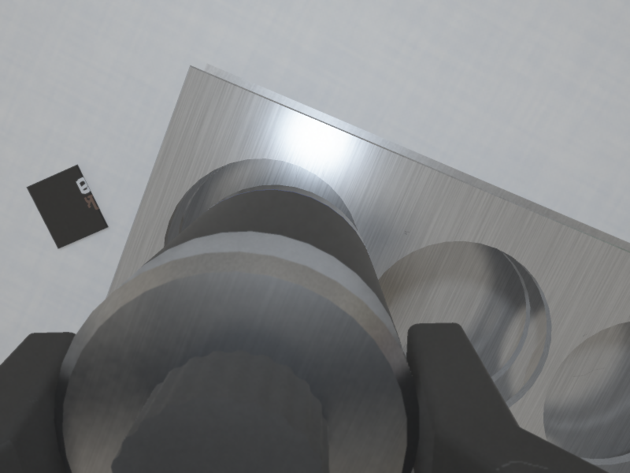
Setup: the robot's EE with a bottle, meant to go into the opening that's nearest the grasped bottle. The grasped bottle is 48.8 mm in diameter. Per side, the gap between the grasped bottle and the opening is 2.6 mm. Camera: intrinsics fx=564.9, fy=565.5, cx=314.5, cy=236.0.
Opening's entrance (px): (262,258)
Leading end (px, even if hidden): (275,279)
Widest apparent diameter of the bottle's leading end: 176 px
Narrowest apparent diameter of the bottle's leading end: 168 px
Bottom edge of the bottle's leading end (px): (276,361)
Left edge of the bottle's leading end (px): (187,279)
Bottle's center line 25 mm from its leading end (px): (266,313)
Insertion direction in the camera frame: [0.01, -0.17, 0.98]
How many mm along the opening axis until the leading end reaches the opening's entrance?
Can't tell exactly when looking along the axis: roughly 7 to 24 mm. A side view would settle it.
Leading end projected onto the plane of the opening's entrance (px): (278,269)
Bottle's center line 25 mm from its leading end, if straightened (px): (266,309)
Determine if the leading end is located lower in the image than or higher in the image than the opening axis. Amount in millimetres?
Lower, 3.1 mm
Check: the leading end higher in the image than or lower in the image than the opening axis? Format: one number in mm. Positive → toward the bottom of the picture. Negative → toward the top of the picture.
3.1
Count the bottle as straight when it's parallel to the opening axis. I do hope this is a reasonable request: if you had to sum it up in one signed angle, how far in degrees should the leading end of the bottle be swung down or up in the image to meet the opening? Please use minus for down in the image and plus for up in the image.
-2°
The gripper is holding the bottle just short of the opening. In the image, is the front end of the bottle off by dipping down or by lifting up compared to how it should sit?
up
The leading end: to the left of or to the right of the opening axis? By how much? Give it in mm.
Right, 4.4 mm
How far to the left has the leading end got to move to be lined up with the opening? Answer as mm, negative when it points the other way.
4.4
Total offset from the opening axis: 5.4 mm
